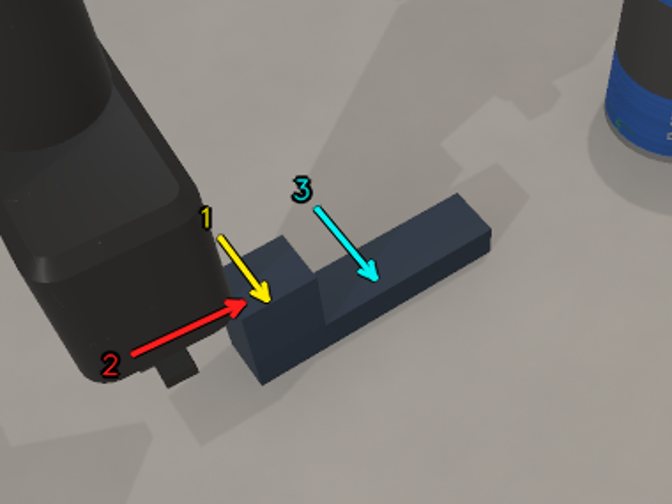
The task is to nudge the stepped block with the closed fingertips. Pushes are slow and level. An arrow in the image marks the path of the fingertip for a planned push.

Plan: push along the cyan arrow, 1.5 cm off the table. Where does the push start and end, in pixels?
From [317, 208] to [374, 277]

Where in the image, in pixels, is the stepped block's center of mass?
[331, 290]

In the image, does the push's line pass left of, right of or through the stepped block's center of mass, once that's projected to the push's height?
Right of it

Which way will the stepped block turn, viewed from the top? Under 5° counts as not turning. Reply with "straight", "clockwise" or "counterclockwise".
clockwise
